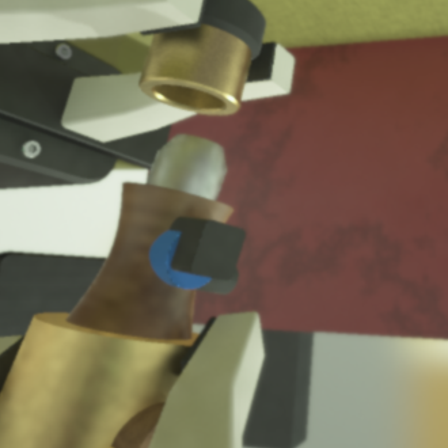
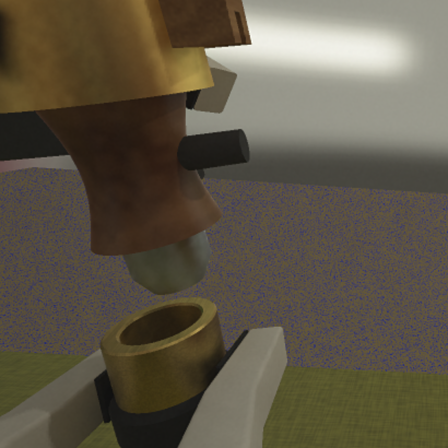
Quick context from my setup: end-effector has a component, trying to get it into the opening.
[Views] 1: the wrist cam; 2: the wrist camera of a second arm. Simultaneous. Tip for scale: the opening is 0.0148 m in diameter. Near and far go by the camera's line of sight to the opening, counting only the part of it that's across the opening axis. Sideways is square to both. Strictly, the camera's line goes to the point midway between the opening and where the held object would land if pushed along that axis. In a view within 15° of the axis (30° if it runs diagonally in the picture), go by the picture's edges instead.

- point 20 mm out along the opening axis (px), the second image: [140, 236]

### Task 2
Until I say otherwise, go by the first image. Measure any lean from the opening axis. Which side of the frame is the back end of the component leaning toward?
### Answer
Left

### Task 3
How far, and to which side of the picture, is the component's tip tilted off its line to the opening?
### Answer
5° to the right
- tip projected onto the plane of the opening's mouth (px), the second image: [187, 316]
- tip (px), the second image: [179, 281]
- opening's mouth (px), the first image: [190, 98]

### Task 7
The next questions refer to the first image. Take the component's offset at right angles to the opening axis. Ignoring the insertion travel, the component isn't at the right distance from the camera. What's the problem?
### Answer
It's too far from the camera.

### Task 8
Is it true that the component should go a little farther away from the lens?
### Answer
No
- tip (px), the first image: [199, 142]
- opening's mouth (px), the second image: [161, 322]
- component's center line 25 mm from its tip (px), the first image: [158, 254]
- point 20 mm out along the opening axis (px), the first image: [165, 186]
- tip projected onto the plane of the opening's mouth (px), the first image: [209, 106]
